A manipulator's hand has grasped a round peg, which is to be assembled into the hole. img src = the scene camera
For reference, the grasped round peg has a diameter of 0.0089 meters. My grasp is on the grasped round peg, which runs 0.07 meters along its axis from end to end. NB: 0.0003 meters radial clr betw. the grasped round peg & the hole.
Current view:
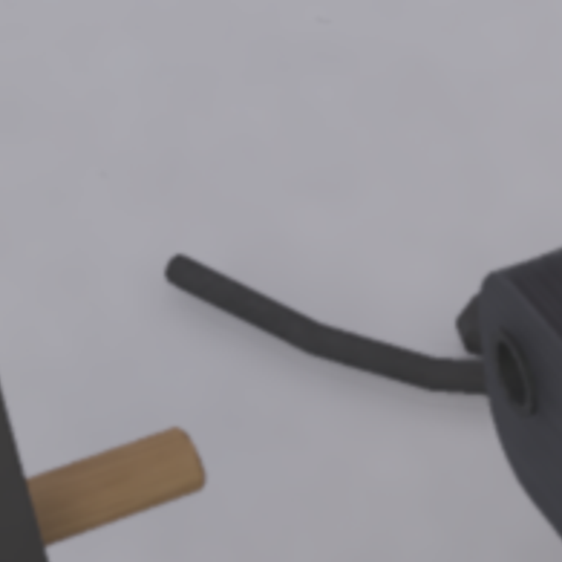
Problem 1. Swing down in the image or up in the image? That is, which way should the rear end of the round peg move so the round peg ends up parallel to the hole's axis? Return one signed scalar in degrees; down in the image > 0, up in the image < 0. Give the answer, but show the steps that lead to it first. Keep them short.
Leading end at [194, 456]
20 mm back along its center line: [43, 510]
If it were straight, that would be at [41, 507]
The difference has a component of 3.6 px down in the image
At about 8.07 px/mm, that's 3.6 / 8.07 = 0.4 mm
Its rear end leans asin(0.4 / 20) = 1° that way, so its leading end points up in the image
Final answer: -1

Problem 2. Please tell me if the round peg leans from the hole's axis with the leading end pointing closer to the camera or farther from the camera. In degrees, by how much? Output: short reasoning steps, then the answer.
If it were straight, the round peg would be seen about 81° from end-on
It's seen about 80° from end-on
Its rear end leans 81 - 80 = 1° closer to the camera, so its leading end points farther from the camera
Final answer: farther, 1°
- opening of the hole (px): [510, 374]
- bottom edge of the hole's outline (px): [521, 406]
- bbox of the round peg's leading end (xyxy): [182, 430, 206, 482]
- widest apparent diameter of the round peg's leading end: 57 px
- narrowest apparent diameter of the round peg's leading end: 10 px
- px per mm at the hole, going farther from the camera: 2.2
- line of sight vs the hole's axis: 72°
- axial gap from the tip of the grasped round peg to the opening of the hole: 44.4 mm
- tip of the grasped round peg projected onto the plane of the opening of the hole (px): [501, 355]
